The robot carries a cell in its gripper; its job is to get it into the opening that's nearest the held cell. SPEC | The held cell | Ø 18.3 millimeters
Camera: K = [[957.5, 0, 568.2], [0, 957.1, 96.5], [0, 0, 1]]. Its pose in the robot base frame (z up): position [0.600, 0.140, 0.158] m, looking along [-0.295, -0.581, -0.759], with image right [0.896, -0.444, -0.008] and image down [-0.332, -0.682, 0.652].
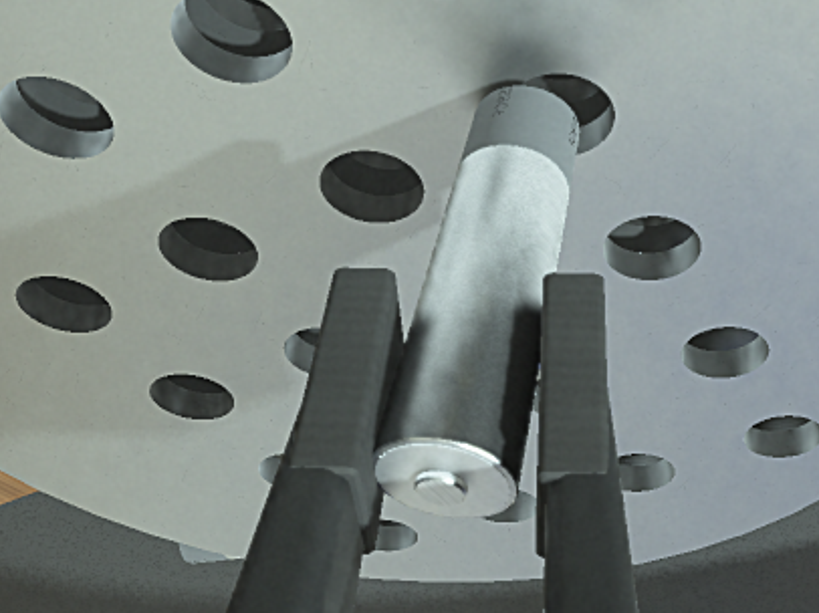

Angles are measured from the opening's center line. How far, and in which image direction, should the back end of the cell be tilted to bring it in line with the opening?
7° to the right
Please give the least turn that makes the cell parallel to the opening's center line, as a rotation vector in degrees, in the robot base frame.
[4, 5, 0]
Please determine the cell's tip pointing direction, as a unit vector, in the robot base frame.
[0.10, -0.07, -0.99]
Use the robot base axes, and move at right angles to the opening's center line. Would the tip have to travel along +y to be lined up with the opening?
No
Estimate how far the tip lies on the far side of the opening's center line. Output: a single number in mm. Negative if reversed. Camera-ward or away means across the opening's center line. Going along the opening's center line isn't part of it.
0
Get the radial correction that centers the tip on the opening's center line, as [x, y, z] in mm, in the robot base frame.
[4.8, -2.8, 0.0]
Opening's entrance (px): [559, 116]
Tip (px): [526, 125]
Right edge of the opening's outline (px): [614, 119]
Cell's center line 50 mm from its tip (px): [467, 375]
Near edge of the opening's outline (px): [561, 73]
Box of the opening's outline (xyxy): [503, 73, 614, 156]
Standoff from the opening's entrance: 3 mm
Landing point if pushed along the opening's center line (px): [527, 114]
